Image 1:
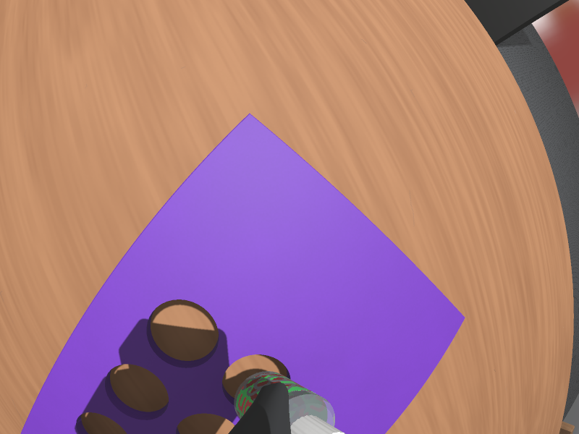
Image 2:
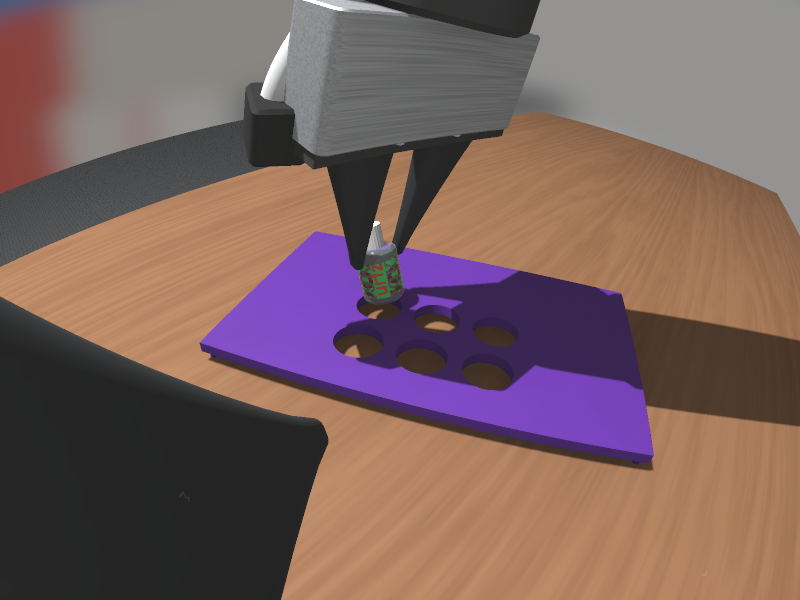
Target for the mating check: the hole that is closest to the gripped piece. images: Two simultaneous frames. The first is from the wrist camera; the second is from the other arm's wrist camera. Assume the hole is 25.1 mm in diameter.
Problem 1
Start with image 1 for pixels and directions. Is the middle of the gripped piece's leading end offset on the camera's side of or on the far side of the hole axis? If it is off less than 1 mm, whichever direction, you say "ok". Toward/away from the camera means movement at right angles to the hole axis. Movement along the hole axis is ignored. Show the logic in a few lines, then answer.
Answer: Image 1: leading end at [262, 398], hole at [256, 384]
Image 2: leading end at [385, 296], hole at [379, 305]
Let g be the gap along the axis, d the offset away from image 1's camera, and s the offset to the right in image 1
s ≈ 0.6 mm
In image 1 it looks 5.3 mm out along the axis: 0.51 g + 0.86 d = 5.3
In image 2 it looks 4.8 mm out along the axis: 0.82 g + 0.32 d + 0.48 s = 4.8
Solving: g = 4.0 mm, d = 3.8 mm
=> far side
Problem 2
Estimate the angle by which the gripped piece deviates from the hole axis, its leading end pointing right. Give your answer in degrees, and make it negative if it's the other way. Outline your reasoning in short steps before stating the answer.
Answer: Leading end at [262, 398]
20 mm back along its center line: [289, 420]
If it were straight, that would be at [274, 431]
The difference has a component of 17.9 px right
At about 3.44 px/mm, that's 17.9 / 3.44 = 5.2 mm
Its tail end leans asin(5.2 / 20) = 15° that way, so its leading end points left
=> -15
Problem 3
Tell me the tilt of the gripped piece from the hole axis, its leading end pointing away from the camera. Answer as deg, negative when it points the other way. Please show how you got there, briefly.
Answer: Leading end at [262, 398]
20 mm back along its center line: [289, 420]
If it were straight, that would be at [274, 431]
The difference has a component of 5.4 px towards the camera
At about 2.43 px/mm, that's 5.4 / 2.43 = 2.2 mm
Its tail end leans asin(2.2 / 20) = 6° that way, so its leading end points away from the camera
=> 6
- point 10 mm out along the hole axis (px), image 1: [261, 398]
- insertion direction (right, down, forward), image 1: [-0.25, 0.08, 0.97]
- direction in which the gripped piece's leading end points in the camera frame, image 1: [-0.46, 0.23, 0.86]
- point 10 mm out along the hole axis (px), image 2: [380, 290]
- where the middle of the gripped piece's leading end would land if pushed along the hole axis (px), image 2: [384, 303]
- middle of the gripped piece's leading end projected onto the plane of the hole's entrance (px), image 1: [260, 392]
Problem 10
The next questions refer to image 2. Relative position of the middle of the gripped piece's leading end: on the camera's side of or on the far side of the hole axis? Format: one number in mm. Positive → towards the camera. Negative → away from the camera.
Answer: -2.6
